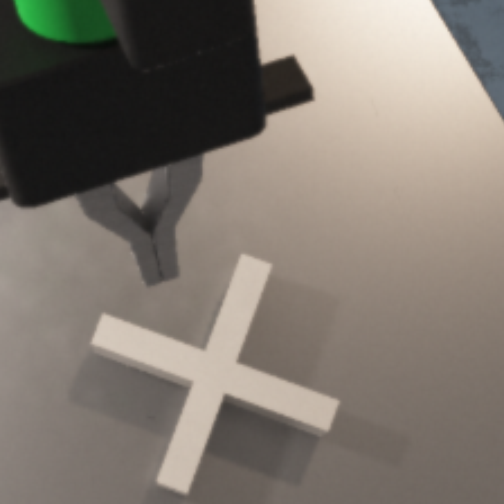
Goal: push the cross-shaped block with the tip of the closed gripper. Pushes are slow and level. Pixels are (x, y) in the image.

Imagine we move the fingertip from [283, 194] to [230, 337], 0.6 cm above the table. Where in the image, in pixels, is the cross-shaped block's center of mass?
[213, 375]

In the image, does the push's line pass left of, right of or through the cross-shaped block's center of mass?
Through it

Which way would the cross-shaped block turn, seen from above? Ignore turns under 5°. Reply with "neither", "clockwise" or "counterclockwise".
neither
